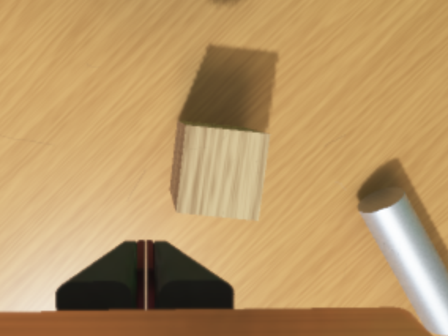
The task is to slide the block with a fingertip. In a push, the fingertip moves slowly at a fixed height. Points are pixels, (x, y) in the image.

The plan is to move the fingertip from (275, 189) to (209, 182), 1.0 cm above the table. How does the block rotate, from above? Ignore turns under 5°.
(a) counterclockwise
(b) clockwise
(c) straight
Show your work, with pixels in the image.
In the image, it goes mostly left.
The center of mass is at (213, 165). Projected to the push's height, it's at (209, 161).
The push's line passes below the center of mass.
Pushing left, below the center of mass, turns it clockwise.
Answer: b
